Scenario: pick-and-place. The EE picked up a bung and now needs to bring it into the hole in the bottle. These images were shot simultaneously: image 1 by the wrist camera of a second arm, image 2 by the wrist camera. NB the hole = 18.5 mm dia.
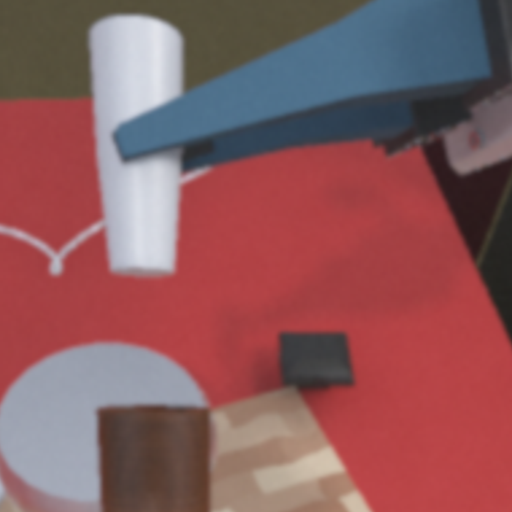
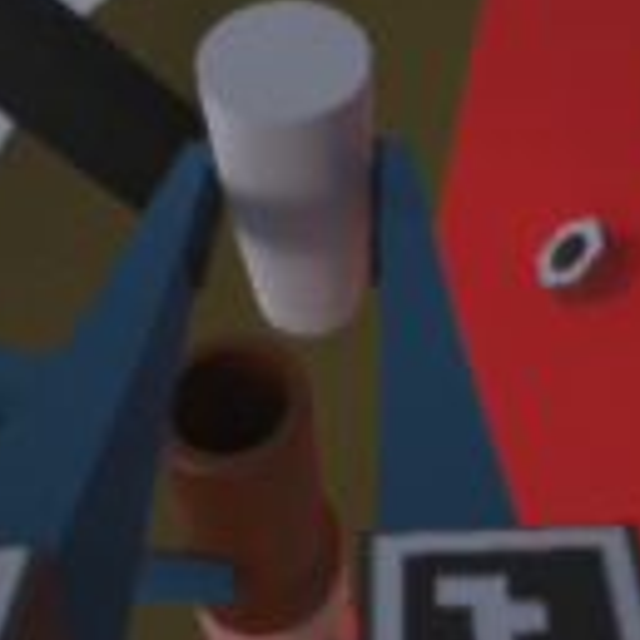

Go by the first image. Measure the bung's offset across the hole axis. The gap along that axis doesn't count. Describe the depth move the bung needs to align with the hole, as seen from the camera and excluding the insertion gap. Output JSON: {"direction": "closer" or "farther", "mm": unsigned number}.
{"direction": "closer", "mm": 14.1}

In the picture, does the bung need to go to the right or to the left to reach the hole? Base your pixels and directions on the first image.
It needs to go to the right.

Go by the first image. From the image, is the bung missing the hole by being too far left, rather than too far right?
Yes
